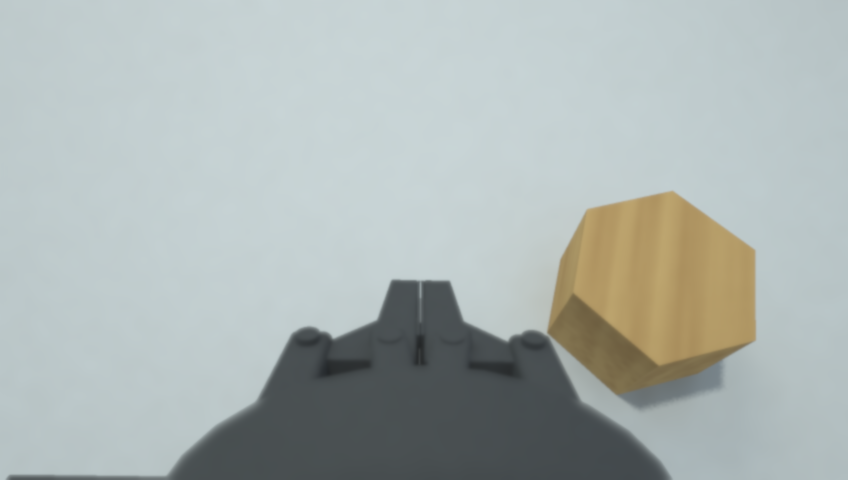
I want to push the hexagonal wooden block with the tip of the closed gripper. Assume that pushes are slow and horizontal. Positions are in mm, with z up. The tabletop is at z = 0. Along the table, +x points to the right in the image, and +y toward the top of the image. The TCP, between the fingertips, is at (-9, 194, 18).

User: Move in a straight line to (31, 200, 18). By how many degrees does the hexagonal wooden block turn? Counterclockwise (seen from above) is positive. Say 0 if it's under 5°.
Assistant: 0

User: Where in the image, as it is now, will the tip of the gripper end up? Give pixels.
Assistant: (584, 281)
